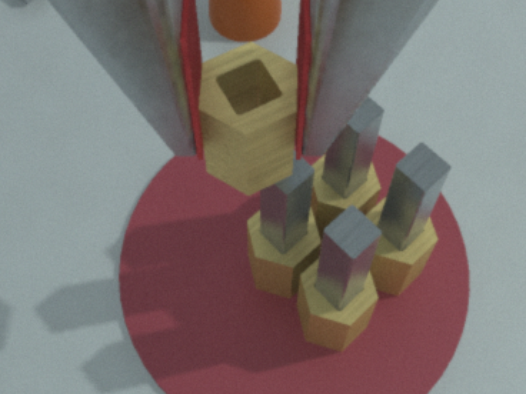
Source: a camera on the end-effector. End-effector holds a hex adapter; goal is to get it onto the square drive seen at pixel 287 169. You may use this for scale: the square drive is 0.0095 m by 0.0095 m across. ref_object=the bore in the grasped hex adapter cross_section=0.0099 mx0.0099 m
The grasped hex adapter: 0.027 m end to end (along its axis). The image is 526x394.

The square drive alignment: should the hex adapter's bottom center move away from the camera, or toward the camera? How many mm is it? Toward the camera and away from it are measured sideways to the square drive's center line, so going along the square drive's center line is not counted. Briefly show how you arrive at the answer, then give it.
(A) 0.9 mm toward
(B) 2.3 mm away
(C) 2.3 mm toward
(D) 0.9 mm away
Bottom at (250, 152), square drive at (287, 169)
Gap along the axis ≈ 12.4 mm
Pushed straight on, it lands at (251, 177)
Its miss has a component of 8.8 px toward the camera
Scale that way ≈ 3.84 px/mm
Offset = 8.8 / 3.84 = 2.3 mm
Final answer: B
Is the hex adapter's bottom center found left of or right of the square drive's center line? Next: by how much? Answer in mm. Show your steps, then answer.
Bottom at (250, 152), square drive at (287, 169)
Gap along the axis ≈ 12.4 mm
Pushed straight on, it lands at (251, 177)
Its miss has a component of 36.0 px left
Scale that way ≈ 4.28 px/mm
Offset = 36.0 / 4.28 = 8.4 mm
Final answer: 8.4 mm left
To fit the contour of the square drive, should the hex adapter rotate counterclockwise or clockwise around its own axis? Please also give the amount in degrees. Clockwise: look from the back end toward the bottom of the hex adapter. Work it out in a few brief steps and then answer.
Across its bottom, its midline runs from (209, 171) to (290, 133)
Matched to the square drive, that would run from (216, 180) to (283, 125)
So it's rolled about 15° clockwise
Final answer: 15° counterclockwise
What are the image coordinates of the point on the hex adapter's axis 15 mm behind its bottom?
(249, 117)
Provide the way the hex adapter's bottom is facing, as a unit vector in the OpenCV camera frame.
[0.00, 0.53, 0.85]
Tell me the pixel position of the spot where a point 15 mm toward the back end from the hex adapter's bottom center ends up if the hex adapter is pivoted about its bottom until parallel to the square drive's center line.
(249, 117)
